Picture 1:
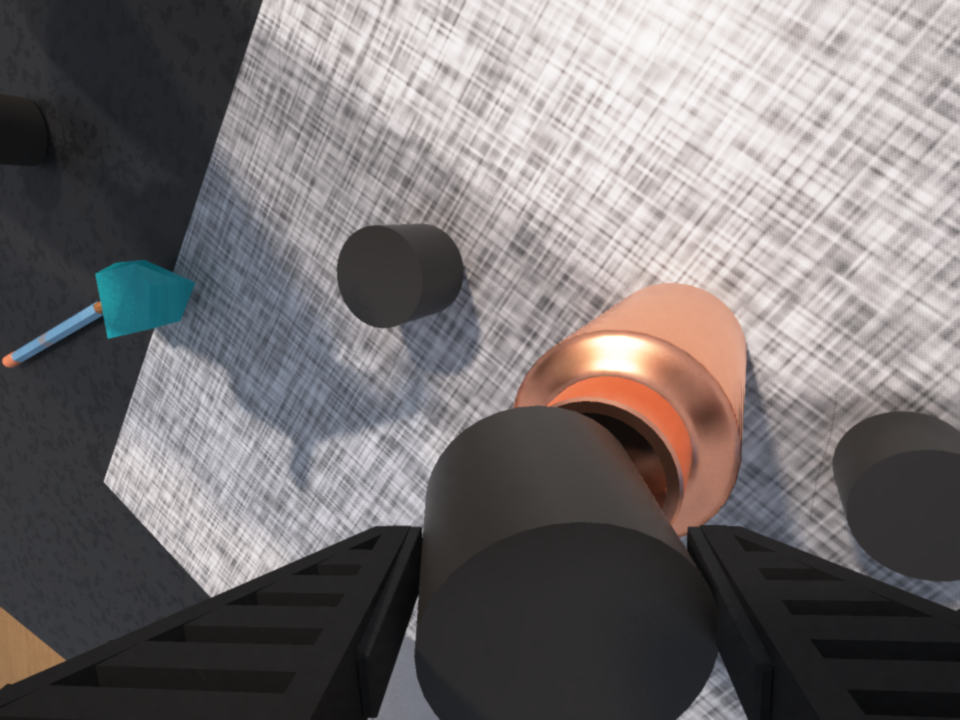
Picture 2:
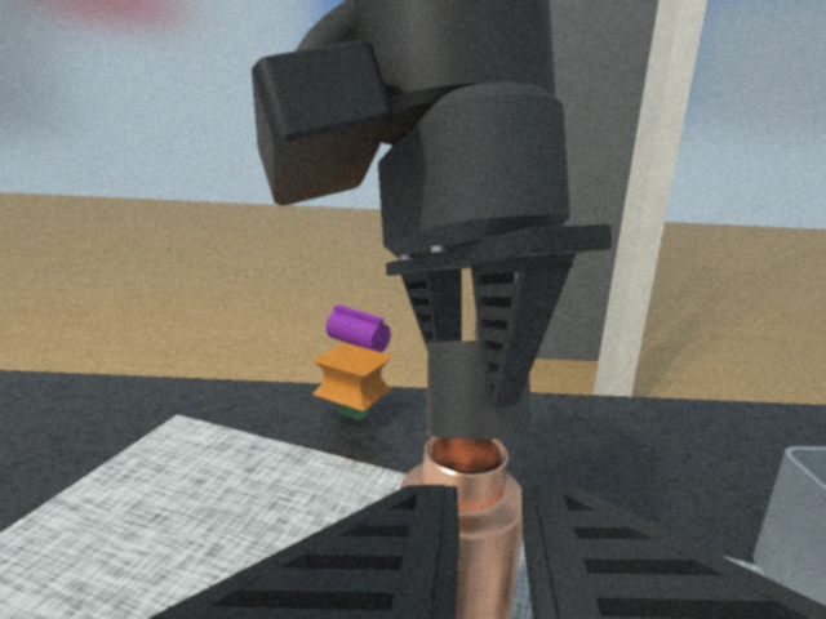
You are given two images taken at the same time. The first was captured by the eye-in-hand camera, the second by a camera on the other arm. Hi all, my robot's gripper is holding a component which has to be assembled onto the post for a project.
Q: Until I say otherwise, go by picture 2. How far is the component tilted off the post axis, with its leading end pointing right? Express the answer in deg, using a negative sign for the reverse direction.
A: 6
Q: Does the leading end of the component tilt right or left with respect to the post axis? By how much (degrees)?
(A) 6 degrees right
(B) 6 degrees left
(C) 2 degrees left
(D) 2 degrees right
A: A
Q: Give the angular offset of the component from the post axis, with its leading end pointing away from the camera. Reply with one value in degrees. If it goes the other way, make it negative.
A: -28
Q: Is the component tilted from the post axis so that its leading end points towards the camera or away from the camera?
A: Towards
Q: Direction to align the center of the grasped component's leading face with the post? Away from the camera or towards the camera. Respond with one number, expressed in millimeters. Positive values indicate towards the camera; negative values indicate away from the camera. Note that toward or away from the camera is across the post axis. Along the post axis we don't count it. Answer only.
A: -6.6
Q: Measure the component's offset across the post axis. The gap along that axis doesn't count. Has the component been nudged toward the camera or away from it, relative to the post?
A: Toward it
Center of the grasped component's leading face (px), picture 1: (531, 502)
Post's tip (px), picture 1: (594, 478)
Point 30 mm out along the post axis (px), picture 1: (536, 575)
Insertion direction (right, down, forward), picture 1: [0.43, -0.22, 0.88]
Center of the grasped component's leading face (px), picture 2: (478, 435)
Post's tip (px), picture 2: (466, 450)
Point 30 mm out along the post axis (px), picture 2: (472, 373)
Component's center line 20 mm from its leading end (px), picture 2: (477, 375)
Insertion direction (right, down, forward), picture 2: [-0.04, 0.94, 0.34]
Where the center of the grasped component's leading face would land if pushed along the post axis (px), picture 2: (476, 462)
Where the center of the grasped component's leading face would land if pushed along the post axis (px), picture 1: (552, 476)
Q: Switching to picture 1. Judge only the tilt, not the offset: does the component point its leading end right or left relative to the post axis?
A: Left
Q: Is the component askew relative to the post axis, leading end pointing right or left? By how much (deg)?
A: Left, 28 degrees
